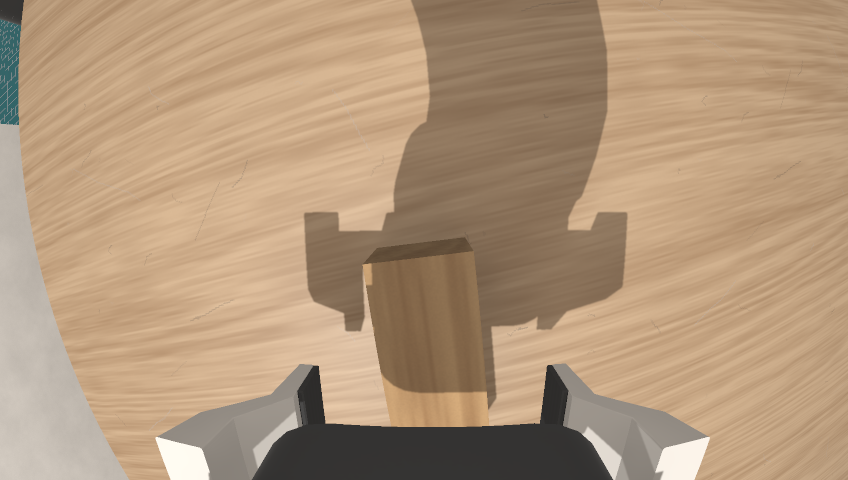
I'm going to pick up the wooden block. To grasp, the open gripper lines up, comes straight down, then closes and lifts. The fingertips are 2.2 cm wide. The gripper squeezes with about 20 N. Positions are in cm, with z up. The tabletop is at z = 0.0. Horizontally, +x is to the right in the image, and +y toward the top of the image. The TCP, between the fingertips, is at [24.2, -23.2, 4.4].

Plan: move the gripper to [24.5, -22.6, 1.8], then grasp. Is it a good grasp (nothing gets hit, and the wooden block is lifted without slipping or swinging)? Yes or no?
Yes
